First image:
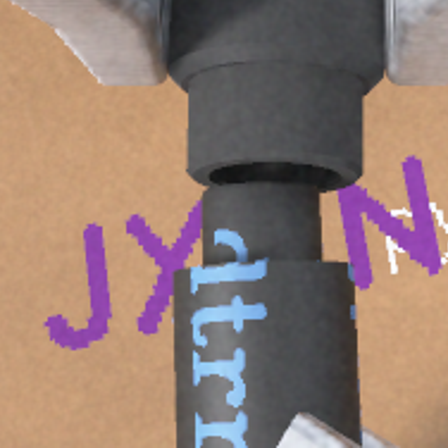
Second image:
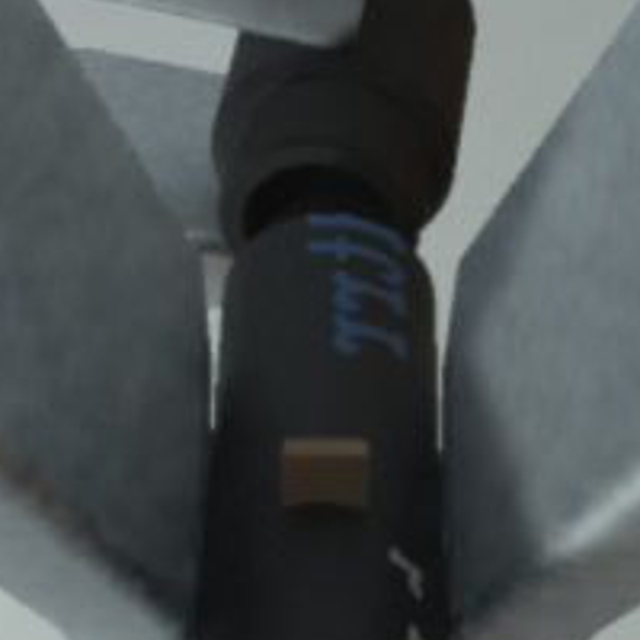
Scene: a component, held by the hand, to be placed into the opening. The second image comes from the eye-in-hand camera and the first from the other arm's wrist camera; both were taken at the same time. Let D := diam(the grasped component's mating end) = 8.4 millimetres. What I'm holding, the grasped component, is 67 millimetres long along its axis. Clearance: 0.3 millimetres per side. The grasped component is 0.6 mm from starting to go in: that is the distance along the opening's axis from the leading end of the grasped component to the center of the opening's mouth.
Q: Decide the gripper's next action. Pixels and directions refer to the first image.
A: Swing the component's rear end 3.0° left and 5.7° towards the camera, pivoting on its tip. Move the component 1 mm right and 1 mm towards the camera. Then push it straight in.
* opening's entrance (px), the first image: [274, 177]
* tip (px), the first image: [260, 189]
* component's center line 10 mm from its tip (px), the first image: [265, 335]
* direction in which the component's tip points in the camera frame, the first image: [-0.04, -0.96, 0.27]
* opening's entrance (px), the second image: [318, 226]
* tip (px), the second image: [330, 249]
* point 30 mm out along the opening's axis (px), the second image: [246, 563]
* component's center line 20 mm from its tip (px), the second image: [325, 457]
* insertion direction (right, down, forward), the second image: [0.11, -0.63, 0.77]
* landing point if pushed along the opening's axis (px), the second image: [331, 243]
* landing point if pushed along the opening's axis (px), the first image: [260, 180]

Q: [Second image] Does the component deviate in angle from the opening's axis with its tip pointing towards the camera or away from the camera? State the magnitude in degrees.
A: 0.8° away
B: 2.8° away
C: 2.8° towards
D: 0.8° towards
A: B

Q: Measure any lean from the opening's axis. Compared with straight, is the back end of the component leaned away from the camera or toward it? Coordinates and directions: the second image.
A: Toward the camera
